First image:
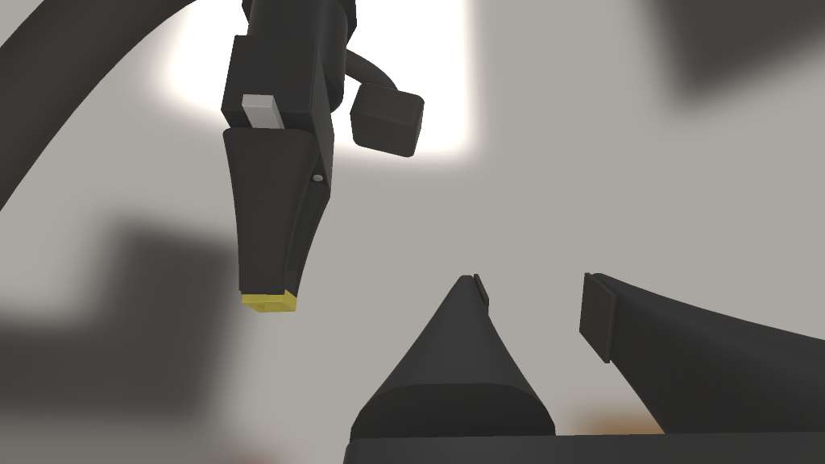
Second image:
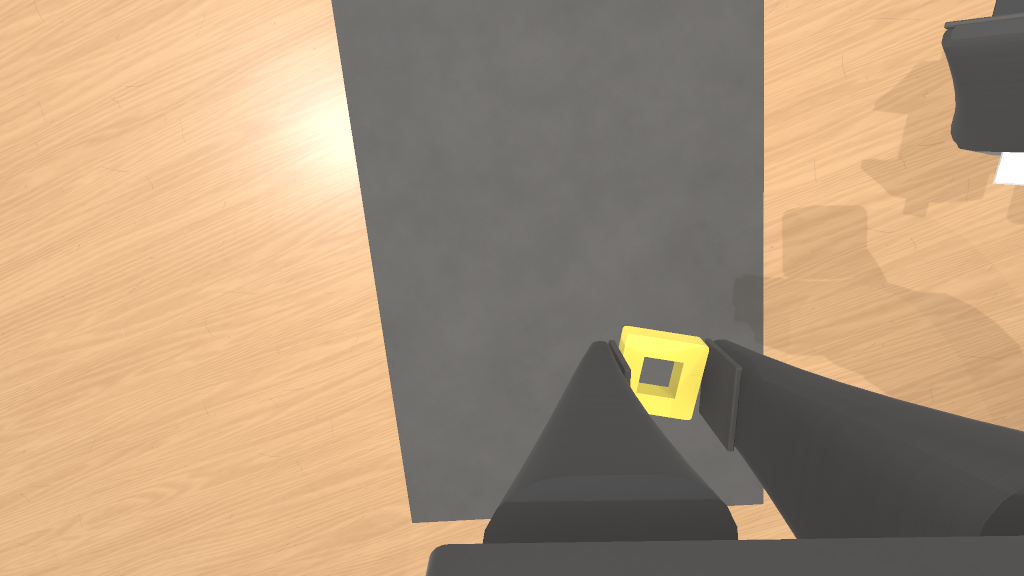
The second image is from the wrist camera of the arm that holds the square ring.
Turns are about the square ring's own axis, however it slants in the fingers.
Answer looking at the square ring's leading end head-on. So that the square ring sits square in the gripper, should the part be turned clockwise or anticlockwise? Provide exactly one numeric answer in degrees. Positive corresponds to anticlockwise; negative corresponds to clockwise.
-9
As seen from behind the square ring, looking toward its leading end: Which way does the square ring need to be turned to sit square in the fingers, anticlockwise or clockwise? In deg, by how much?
anticlockwise, 9 degrees
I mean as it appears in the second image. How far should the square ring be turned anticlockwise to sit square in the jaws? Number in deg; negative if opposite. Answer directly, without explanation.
9
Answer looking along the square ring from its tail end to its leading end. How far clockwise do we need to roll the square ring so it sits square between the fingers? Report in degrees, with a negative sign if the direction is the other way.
-9
